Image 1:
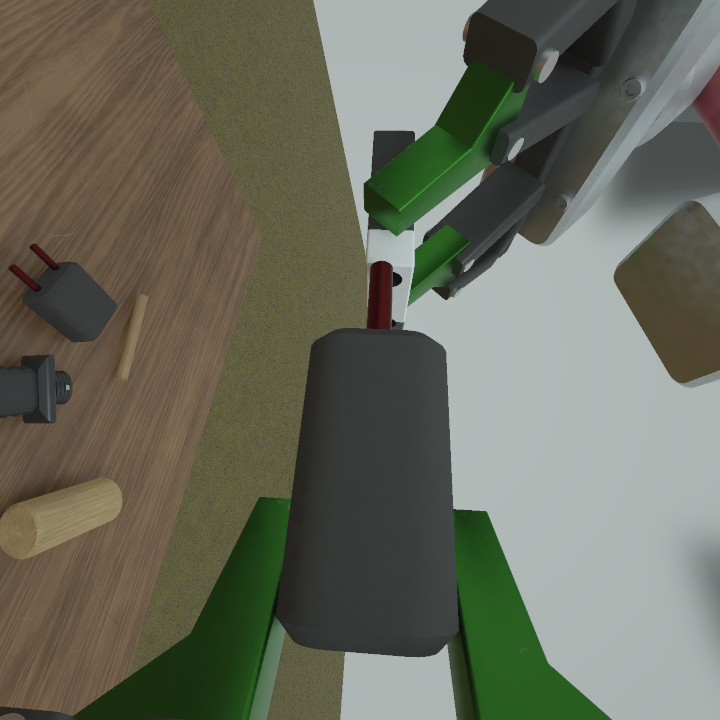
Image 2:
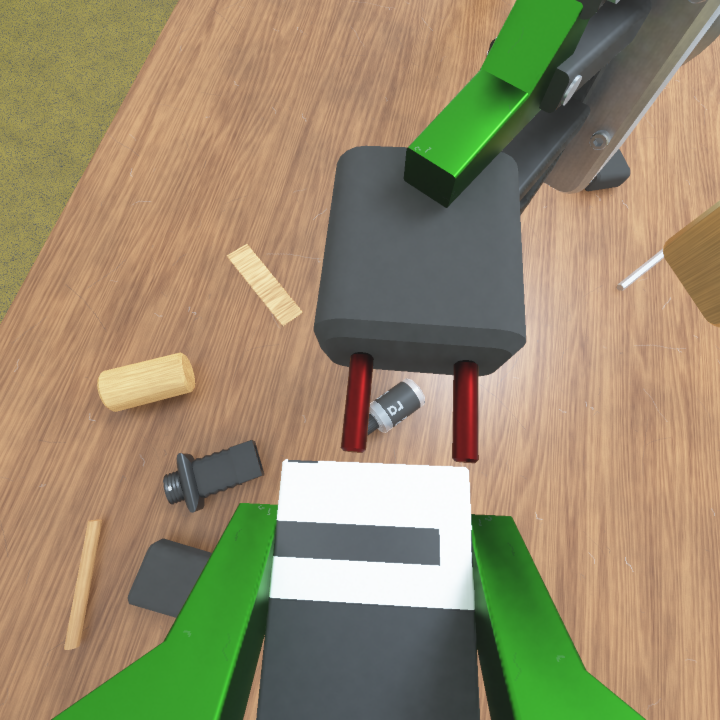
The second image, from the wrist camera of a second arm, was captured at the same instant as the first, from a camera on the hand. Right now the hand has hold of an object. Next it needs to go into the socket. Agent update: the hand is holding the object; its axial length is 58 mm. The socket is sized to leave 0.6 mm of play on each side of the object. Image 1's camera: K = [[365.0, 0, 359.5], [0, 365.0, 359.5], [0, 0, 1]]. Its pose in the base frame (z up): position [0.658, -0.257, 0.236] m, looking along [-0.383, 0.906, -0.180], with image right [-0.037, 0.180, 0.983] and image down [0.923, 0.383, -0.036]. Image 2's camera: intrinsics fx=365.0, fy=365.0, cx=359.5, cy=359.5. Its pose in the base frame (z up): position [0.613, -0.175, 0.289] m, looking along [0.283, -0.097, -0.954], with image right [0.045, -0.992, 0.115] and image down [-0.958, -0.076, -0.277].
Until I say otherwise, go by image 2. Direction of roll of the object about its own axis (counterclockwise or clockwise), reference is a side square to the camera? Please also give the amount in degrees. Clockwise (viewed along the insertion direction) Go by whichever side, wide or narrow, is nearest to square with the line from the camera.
5° counterclockwise
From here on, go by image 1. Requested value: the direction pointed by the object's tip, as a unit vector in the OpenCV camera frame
[0.06, -0.90, 0.42]
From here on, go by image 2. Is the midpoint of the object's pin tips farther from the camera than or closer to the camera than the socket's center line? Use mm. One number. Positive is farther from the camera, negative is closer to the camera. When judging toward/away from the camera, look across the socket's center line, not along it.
1.8
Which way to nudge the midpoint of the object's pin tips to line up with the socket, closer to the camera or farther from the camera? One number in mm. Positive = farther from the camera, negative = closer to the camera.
-1.8
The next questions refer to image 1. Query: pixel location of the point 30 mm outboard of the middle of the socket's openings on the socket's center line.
x=382, y=433
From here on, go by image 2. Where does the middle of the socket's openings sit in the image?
x=374, y=464
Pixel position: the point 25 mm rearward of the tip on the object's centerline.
x=415, y=322
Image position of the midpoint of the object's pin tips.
x=408, y=457
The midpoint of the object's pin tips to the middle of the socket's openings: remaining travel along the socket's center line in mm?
1.5 mm
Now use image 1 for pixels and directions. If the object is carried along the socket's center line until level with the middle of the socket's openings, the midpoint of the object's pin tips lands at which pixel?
x=380, y=289
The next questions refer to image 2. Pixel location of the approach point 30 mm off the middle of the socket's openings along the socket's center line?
x=379, y=300
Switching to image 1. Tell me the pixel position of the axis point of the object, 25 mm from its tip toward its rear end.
x=375, y=406
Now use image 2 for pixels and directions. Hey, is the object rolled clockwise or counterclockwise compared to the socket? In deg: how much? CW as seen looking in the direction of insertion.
0°
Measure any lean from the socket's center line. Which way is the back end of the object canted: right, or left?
It's canted right.
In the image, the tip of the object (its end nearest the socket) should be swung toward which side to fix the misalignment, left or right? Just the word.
right
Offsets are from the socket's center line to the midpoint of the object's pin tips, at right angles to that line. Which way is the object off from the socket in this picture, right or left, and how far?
Right, 5.7 mm
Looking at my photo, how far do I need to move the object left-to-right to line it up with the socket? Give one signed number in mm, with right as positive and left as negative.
-5.7 mm
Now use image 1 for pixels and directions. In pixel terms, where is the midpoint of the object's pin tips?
x=380, y=295
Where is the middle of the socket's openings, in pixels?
x=386, y=303
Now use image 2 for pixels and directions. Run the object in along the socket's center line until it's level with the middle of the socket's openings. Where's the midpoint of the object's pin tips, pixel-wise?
x=408, y=466
